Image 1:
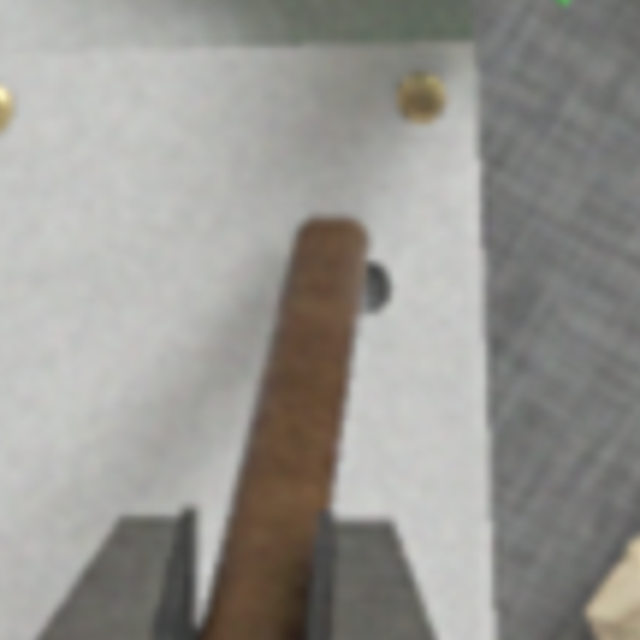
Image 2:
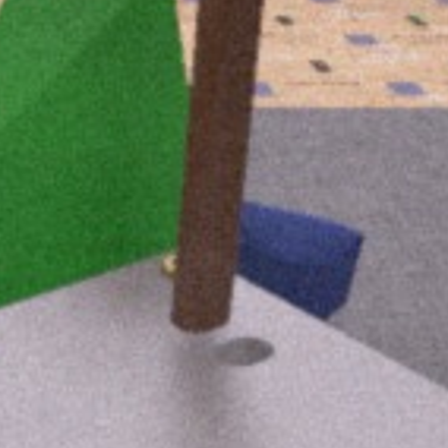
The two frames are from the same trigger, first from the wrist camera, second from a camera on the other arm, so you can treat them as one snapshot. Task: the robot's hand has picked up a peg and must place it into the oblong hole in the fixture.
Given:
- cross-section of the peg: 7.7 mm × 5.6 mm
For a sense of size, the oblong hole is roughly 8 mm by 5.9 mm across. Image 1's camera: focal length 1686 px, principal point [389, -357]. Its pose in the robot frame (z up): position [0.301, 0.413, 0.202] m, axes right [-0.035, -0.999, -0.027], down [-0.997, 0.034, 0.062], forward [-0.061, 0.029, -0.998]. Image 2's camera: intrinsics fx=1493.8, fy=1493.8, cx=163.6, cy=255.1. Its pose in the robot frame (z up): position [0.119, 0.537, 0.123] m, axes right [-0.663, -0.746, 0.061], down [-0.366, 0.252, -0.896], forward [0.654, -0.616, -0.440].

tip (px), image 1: [331, 242]
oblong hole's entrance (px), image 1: [353, 287]
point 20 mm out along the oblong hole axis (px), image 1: [342, 386]
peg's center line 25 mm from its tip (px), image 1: [305, 377]
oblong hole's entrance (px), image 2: [243, 351]
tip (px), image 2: [200, 318]
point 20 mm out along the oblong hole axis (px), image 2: [258, 197]
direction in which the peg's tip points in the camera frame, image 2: [-0.07, 0.87, 0.49]
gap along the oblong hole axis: 2.4 mm
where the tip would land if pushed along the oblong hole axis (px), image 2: [199, 336]
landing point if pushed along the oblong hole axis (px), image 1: [333, 232]

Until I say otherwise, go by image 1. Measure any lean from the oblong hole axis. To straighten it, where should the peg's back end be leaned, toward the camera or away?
It should be leaned toward the camera.

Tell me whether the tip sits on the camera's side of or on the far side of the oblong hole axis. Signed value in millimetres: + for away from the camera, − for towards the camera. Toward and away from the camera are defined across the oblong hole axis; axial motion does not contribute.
-5.5

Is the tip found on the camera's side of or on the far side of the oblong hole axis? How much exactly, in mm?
5.5 mm to the camera's side

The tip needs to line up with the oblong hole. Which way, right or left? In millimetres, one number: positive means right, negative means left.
2.7

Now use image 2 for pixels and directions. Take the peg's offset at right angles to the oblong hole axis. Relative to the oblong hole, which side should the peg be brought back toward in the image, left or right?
Right

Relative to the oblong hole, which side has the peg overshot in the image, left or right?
Left
